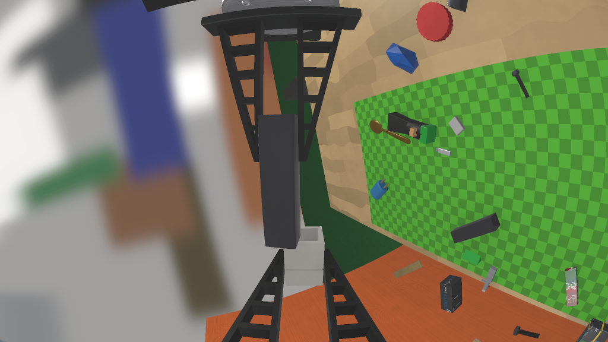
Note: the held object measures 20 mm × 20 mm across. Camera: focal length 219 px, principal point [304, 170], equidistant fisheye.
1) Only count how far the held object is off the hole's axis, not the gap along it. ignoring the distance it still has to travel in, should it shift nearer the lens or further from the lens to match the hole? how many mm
further from the lens, 12 mm
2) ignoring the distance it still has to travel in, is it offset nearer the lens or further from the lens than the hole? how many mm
nearer the lens, 12 mm
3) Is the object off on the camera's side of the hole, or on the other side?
the camera's side
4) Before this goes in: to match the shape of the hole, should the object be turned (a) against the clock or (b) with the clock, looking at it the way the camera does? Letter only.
a
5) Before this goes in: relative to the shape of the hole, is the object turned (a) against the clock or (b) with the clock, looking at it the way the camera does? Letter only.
b
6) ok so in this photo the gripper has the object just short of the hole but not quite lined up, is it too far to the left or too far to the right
too far to the left
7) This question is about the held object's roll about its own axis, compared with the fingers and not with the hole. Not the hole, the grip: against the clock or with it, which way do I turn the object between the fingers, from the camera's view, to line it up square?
against
